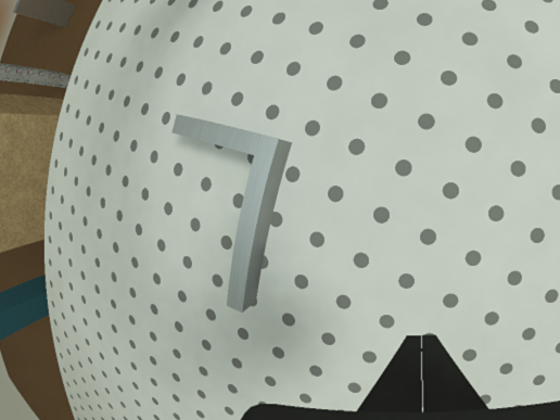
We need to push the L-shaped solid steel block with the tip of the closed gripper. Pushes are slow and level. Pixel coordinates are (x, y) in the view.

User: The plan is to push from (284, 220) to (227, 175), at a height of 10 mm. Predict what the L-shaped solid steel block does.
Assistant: It slides along with almost no turn.
